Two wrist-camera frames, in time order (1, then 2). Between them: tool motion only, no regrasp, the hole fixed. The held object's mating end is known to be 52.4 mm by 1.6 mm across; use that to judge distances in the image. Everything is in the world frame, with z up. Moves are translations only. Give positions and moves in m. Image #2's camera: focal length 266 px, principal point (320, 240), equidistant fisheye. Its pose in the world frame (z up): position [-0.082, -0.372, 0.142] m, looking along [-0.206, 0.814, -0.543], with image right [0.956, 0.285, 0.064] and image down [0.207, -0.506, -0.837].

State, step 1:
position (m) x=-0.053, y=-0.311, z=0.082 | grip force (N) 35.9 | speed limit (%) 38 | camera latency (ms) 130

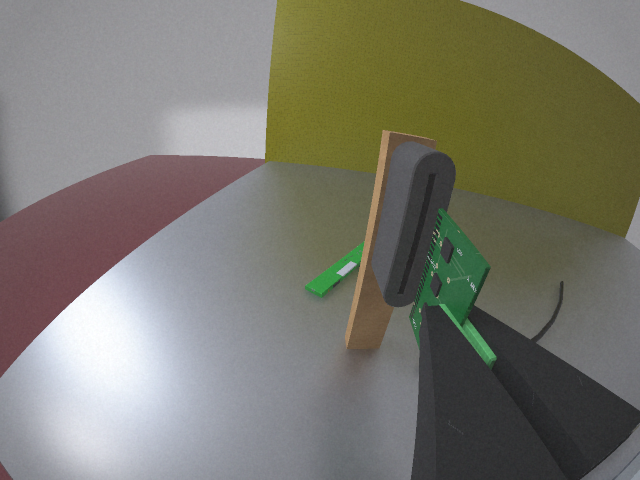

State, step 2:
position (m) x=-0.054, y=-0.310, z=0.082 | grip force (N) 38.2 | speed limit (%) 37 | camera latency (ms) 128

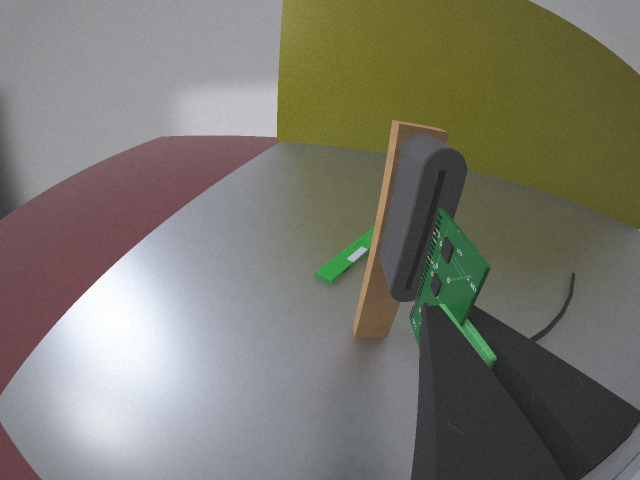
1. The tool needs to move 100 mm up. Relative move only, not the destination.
x=0.000, y=0.000, z=0.100
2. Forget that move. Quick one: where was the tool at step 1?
x=-0.053, y=-0.311, z=0.082
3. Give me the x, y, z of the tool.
x=-0.054, y=-0.310, z=0.082
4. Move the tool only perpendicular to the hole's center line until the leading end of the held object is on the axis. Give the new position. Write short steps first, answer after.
Now at x=-0.054, y=-0.310, z=0.082
Move by x=-0.001, y=0.000, z=0.010
x: -0.054 - 0.001 = -0.055
y: -0.310 + 0.000 = -0.310
z: 0.082 + 0.010 = 0.092
Answer: x=-0.055, y=-0.310, z=0.092
